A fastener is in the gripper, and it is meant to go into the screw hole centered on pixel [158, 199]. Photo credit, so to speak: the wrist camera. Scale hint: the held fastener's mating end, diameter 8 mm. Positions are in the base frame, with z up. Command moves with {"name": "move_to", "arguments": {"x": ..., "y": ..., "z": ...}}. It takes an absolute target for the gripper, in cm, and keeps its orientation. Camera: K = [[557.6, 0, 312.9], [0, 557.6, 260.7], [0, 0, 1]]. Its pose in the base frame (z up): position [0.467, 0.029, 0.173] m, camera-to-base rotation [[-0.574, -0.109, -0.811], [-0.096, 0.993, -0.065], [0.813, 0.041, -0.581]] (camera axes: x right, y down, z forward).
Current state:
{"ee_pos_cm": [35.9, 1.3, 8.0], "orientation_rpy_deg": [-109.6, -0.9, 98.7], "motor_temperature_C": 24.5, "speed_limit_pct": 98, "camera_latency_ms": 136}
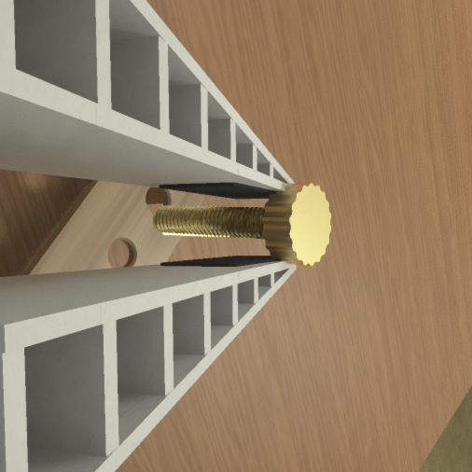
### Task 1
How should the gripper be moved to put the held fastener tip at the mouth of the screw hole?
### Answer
{"name": "move_to", "arguments": {"x": 34.2, "y": 0.3, "z": 5.6}}
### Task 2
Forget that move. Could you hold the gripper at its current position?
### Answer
{"name": "move_to", "arguments": {"x": 35.9, "y": 1.3, "z": 8.0}}
